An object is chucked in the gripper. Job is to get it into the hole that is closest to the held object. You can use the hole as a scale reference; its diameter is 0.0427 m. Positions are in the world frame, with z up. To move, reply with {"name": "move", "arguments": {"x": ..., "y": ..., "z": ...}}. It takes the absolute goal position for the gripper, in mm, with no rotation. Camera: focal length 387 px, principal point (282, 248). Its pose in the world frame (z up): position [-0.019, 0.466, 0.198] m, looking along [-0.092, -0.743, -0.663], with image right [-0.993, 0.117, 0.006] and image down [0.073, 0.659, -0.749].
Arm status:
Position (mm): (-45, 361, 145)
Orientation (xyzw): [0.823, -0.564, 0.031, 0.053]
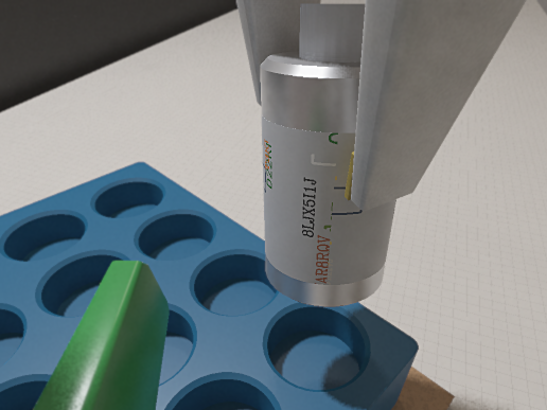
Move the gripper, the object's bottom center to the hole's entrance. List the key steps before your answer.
Now at (-45, 361, 145)
Move by (0, 0, -42)
x: -45 + 0 = -45
y: 361 + 0 = 361
z: 145 - 42 = 103
Answer: {"name": "move", "arguments": {"x": -45, "y": 361, "z": 103}}

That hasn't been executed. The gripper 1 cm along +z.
{"name": "move", "arguments": {"x": -45, "y": 361, "z": 155}}
